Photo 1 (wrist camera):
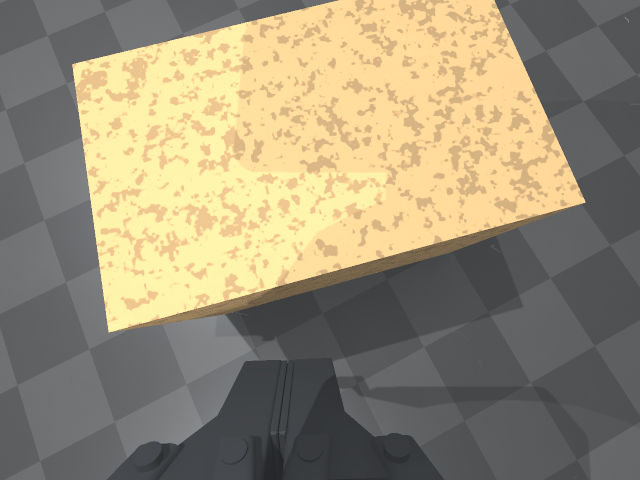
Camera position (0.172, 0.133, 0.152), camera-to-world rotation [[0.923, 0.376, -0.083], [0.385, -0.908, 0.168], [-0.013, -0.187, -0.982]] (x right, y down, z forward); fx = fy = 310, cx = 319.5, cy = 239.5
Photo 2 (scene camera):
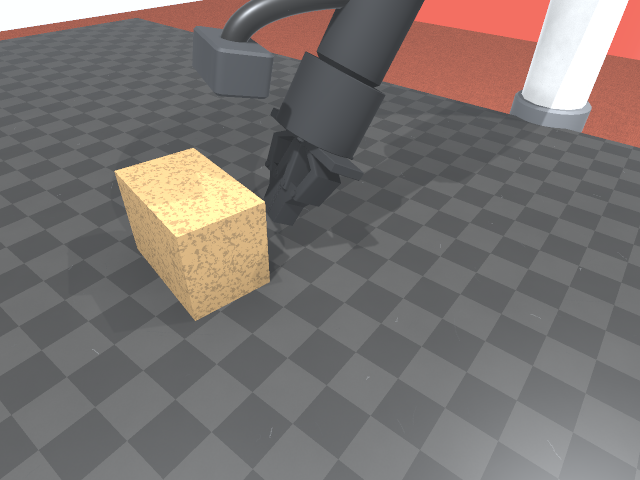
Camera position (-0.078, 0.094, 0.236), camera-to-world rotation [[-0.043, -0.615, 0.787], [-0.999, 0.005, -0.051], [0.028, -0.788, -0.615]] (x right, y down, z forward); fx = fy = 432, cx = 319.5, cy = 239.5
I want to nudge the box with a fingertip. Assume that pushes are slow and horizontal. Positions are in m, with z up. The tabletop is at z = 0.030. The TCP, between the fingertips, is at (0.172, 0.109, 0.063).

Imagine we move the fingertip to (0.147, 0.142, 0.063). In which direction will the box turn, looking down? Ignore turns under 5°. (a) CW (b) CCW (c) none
a

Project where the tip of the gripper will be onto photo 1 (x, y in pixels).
(258, 236)

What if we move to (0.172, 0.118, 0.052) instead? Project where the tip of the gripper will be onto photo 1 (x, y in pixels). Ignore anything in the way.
(306, 345)

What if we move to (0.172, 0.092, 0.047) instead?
(274, 422)

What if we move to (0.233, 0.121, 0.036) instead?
(474, 400)

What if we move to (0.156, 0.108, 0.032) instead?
(257, 344)

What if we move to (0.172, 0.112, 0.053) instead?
(297, 366)
